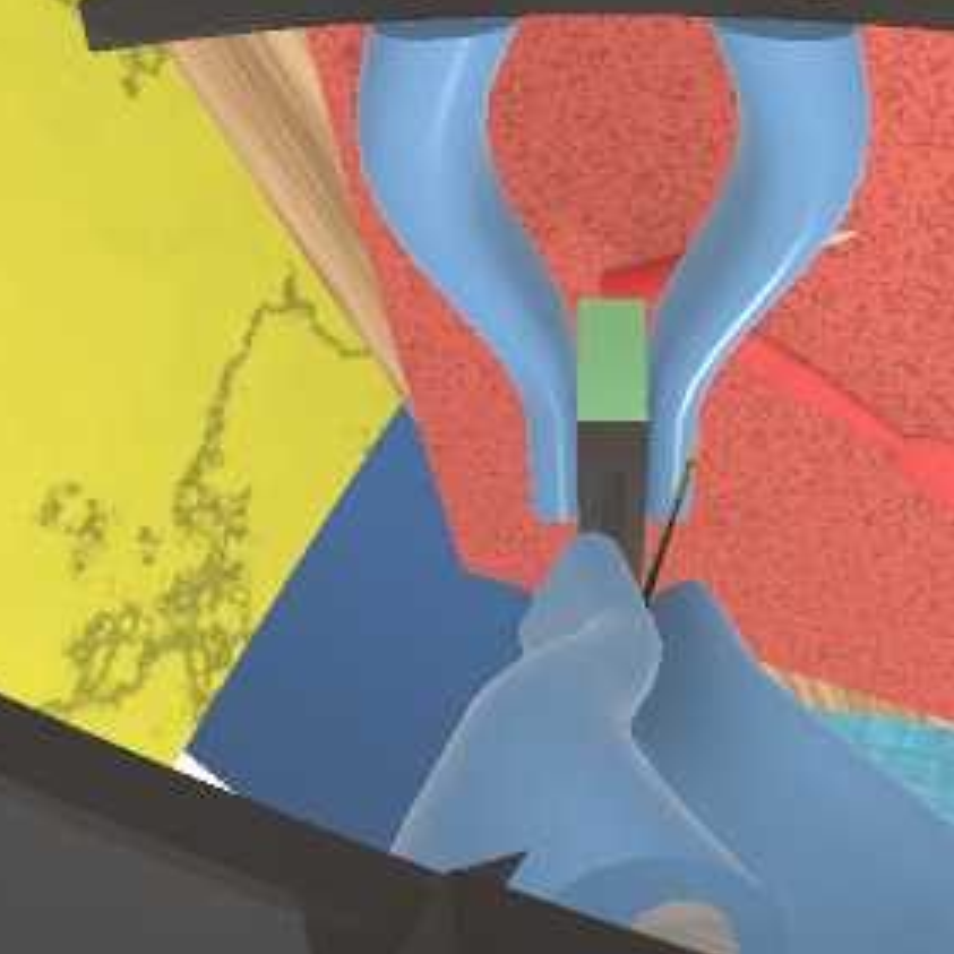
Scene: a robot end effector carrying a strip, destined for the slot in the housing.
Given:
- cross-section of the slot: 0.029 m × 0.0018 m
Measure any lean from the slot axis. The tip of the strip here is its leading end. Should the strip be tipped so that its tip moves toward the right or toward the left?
Its tip should move toward the left.
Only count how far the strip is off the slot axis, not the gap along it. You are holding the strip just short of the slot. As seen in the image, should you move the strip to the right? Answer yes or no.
No
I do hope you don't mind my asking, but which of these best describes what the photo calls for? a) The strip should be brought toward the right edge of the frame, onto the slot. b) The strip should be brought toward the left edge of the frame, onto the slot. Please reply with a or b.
b
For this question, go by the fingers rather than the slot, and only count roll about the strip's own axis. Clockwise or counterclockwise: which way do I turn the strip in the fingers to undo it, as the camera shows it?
clockwise
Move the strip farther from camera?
Yes
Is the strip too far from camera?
No
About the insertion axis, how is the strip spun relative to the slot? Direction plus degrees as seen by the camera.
CW 10.7°
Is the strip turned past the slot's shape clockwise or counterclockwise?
clockwise
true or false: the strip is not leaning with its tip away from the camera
false
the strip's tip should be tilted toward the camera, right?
yes
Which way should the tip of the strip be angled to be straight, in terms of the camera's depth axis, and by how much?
Toward the camera, 10.9°
